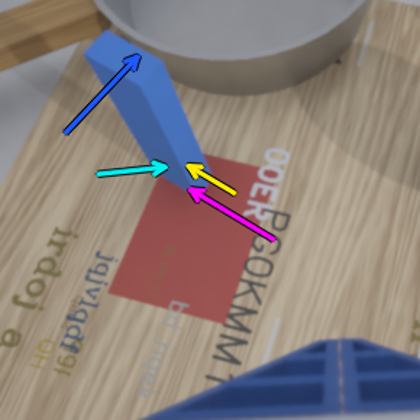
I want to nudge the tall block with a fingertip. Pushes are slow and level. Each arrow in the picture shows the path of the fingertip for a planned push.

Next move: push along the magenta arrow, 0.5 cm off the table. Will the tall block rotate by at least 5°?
Yes
